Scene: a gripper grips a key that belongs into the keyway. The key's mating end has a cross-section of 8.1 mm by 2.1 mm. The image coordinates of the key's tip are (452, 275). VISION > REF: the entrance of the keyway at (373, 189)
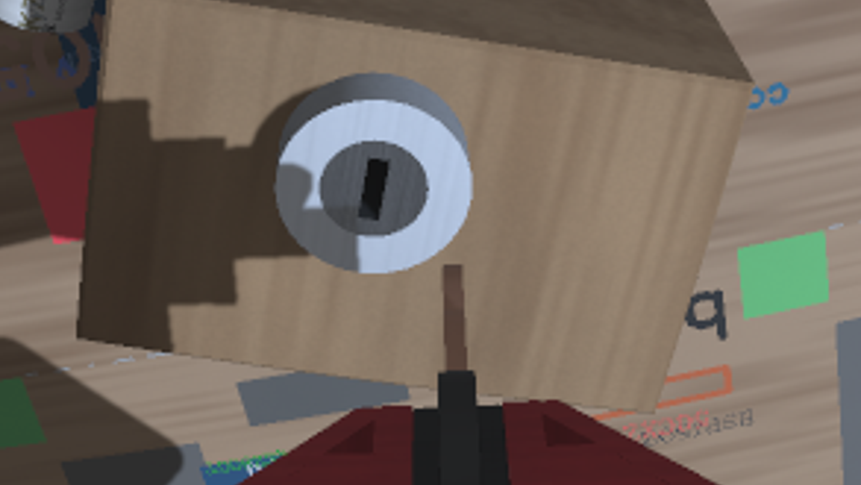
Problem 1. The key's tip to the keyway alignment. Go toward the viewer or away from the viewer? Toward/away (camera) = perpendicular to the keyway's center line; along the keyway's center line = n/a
away
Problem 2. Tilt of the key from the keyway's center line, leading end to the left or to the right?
right
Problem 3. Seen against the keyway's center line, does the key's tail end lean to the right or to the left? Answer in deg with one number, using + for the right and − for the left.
-2
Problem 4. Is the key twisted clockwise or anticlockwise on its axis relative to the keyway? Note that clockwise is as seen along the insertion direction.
anticlockwise
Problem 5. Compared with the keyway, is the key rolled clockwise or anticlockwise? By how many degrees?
13° anticlockwise
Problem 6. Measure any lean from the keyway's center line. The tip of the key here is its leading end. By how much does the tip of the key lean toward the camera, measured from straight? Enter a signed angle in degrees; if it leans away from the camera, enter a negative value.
-4°
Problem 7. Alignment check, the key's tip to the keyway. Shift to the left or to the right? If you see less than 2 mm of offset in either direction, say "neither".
left
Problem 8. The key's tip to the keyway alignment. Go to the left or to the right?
left
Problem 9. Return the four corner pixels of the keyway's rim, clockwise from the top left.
(368, 157), (390, 160), (378, 220), (357, 217)
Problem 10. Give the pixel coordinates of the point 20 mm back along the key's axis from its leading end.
(456, 372)
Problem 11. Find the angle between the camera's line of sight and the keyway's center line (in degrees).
28
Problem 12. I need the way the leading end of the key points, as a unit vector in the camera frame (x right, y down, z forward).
[0.00, -0.32, 0.95]
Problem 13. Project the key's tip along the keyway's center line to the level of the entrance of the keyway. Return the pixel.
(437, 136)
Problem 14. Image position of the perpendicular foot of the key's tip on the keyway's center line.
(376, 334)
